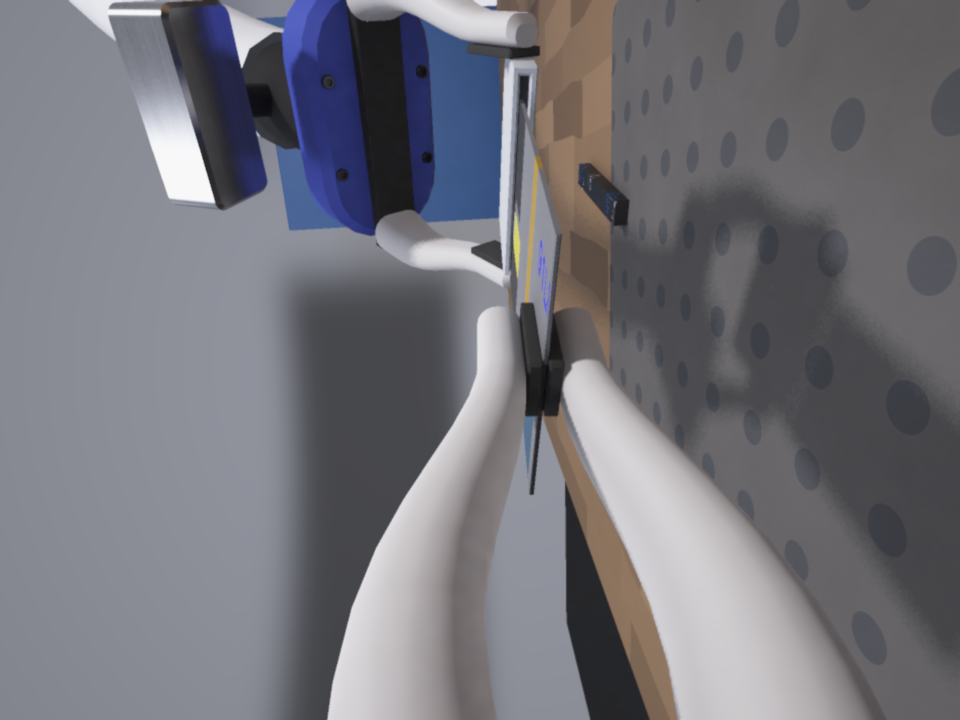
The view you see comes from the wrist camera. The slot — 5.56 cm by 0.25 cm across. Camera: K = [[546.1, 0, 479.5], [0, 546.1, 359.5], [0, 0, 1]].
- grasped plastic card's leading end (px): (516, 200)
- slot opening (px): (519, 183)
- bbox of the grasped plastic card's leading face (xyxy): [510, 104, 523, 278]
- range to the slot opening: 16.6 cm
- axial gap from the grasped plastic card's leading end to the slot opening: 1.1 mm
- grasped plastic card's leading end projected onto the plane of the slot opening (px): (516, 198)
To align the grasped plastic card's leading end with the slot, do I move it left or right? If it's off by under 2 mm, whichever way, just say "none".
none
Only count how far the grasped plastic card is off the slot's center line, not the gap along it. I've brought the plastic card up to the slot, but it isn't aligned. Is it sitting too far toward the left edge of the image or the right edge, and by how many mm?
The left edge, 1.6 mm
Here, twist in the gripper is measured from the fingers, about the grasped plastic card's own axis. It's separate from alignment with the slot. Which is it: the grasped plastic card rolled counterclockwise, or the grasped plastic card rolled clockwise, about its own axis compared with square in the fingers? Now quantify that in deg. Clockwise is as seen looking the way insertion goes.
0°
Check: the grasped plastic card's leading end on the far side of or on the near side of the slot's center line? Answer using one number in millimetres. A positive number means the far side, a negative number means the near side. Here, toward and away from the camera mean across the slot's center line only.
4.3
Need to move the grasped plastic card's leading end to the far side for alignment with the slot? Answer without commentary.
no
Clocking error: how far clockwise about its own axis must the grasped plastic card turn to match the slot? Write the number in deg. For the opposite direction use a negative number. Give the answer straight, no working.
0
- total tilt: 0°
